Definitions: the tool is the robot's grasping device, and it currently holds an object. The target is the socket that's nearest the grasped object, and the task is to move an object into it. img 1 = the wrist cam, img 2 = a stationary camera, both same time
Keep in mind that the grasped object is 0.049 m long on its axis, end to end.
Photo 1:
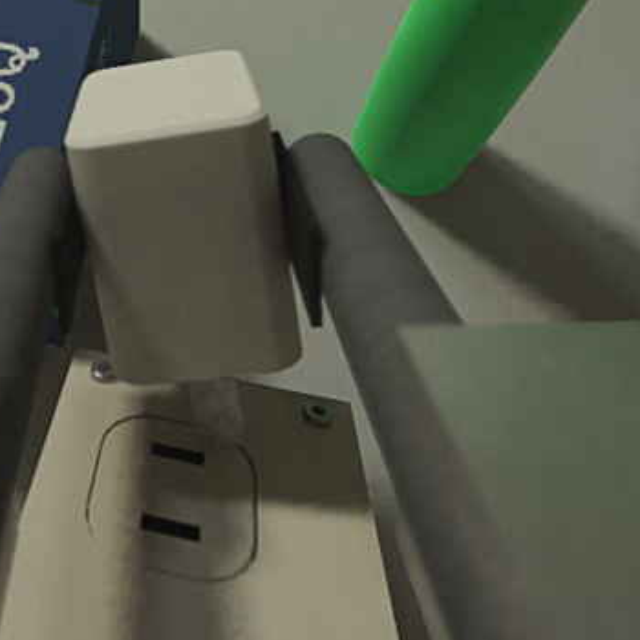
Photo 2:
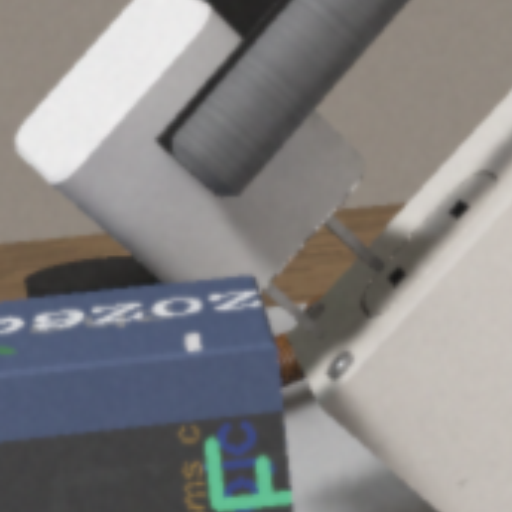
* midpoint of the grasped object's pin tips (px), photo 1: (219, 412)
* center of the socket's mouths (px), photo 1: (174, 488)
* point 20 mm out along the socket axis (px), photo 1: (194, 355)
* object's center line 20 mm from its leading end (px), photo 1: (198, 289)
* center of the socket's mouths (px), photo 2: (427, 243)
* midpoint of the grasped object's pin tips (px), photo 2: (345, 296)
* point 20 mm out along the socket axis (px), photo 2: (323, 148)
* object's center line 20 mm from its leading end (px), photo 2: (252, 211)
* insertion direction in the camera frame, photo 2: [0.74, 0.65, 0.20]
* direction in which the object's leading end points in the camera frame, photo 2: [0.66, 0.59, 0.47]
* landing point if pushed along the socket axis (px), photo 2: (356, 307)
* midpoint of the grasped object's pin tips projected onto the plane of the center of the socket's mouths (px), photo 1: (217, 425)
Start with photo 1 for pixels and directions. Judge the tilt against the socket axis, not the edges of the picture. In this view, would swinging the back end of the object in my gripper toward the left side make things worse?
Yes
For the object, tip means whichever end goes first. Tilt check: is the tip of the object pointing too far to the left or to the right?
right
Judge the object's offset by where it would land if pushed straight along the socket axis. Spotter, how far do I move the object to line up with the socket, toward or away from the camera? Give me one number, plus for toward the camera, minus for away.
+14 mm
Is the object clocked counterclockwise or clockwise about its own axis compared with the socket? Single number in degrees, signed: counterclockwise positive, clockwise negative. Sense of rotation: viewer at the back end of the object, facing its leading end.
6
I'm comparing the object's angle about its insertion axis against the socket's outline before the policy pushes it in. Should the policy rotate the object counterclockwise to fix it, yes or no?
No.
